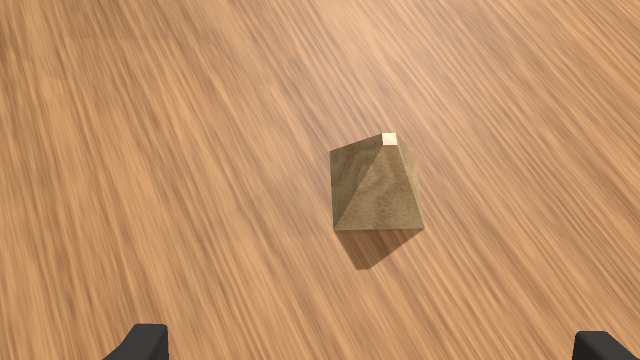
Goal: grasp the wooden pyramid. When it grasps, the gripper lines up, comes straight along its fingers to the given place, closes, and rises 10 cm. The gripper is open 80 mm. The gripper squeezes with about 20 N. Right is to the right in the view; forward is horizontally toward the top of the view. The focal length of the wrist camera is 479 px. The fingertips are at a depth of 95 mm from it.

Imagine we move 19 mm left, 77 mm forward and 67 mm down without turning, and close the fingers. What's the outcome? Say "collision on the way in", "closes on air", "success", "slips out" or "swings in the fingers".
collision on the way in
